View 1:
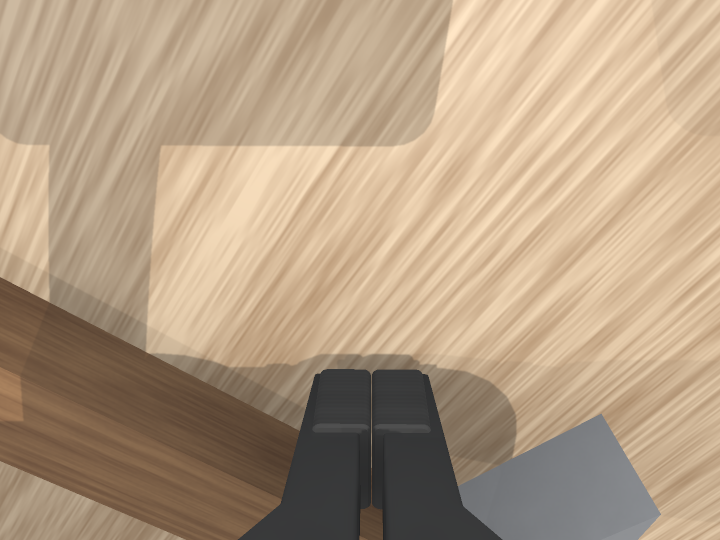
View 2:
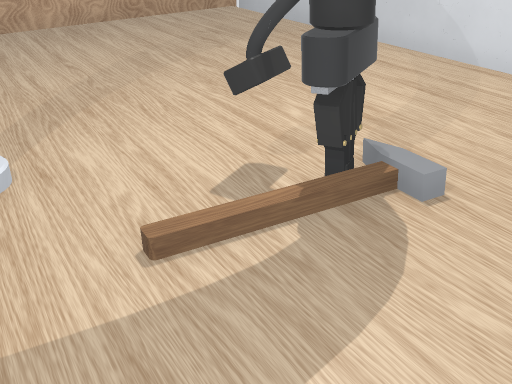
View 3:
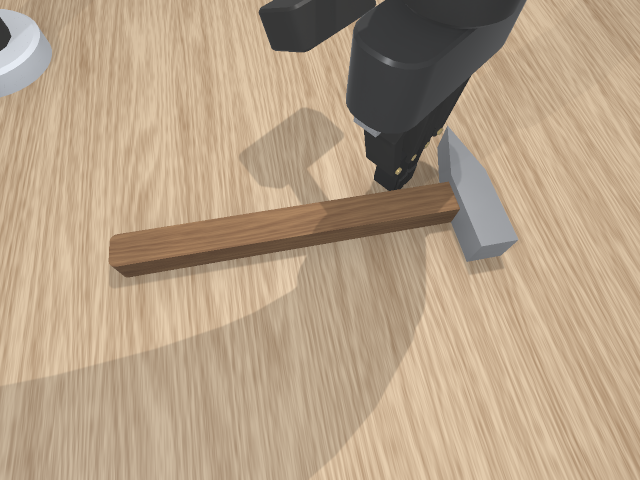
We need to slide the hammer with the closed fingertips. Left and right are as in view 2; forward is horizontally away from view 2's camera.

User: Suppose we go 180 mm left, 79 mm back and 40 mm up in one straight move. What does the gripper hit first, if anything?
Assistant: Nothing
